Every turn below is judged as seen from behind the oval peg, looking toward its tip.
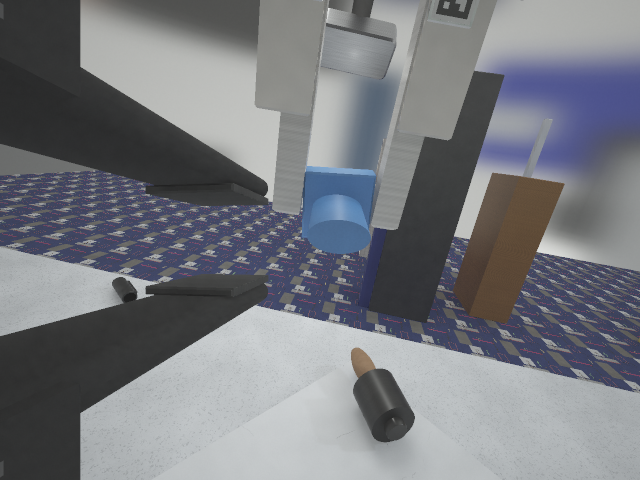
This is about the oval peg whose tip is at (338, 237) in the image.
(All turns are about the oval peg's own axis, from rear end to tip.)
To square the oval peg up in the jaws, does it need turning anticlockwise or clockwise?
Anticlockwise
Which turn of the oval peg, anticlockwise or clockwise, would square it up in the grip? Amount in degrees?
Anticlockwise, 6 degrees
